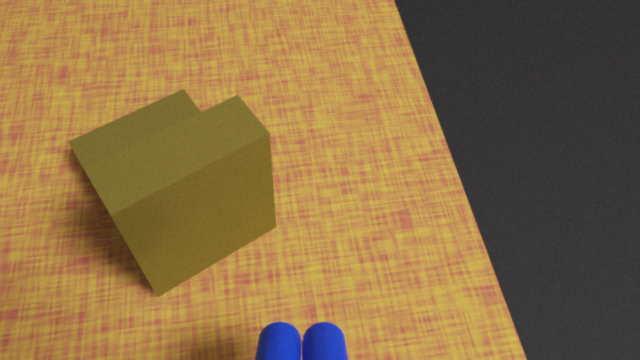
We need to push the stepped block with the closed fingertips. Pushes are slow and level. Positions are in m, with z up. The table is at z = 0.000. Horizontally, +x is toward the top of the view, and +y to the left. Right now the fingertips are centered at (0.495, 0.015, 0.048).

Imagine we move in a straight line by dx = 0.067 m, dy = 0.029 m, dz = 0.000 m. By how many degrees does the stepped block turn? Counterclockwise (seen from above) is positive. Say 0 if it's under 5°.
13

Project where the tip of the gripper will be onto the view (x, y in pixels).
(220, 147)

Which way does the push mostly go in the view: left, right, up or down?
up

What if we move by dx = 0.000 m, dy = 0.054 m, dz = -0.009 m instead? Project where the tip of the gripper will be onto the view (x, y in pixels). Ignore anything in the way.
(113, 352)
